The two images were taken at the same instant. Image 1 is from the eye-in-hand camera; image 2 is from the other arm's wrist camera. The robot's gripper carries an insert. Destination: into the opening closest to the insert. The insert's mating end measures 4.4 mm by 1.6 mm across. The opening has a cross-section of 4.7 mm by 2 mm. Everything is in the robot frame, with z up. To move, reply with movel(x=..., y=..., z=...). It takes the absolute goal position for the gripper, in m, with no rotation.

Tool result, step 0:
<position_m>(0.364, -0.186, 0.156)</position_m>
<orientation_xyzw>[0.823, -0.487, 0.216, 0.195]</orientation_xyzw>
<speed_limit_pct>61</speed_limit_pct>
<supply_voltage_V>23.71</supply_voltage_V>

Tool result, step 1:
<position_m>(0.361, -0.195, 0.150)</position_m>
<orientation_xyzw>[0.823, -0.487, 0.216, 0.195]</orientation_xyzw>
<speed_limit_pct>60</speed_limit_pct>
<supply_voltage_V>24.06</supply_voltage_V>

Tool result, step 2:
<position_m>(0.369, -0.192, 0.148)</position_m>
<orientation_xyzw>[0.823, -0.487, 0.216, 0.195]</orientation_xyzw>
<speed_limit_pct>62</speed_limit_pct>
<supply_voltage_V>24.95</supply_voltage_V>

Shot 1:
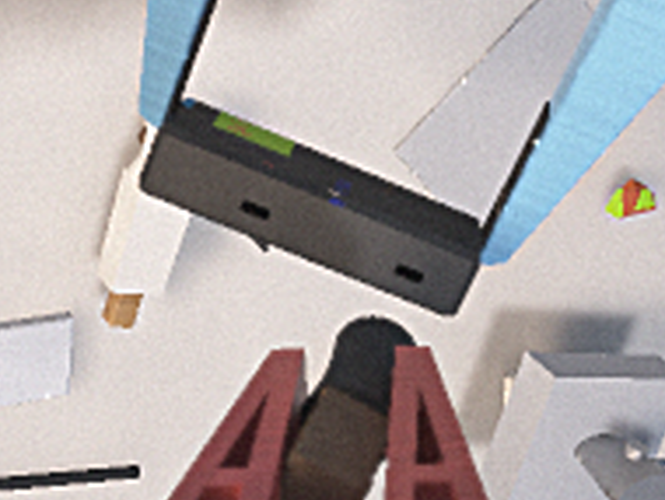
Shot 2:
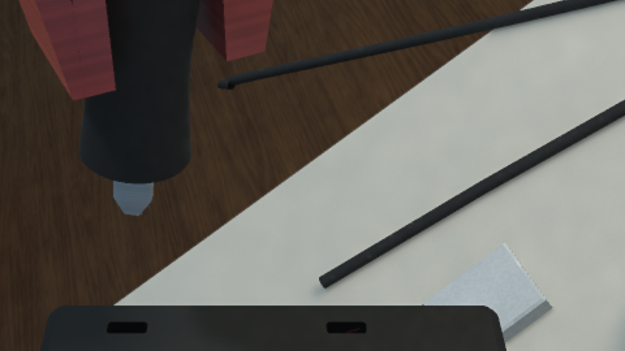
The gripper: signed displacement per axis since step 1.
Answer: (0.008, 0.003, -0.002)

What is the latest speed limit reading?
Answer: 62%
